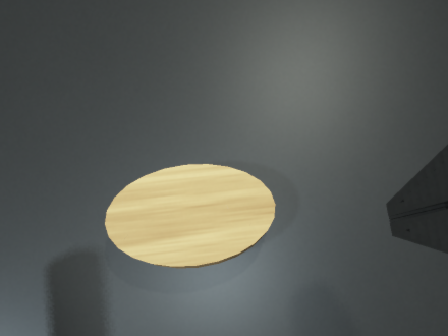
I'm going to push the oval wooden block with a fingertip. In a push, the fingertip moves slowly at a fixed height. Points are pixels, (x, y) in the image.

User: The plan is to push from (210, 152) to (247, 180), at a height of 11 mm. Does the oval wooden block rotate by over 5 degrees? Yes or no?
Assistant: Yes
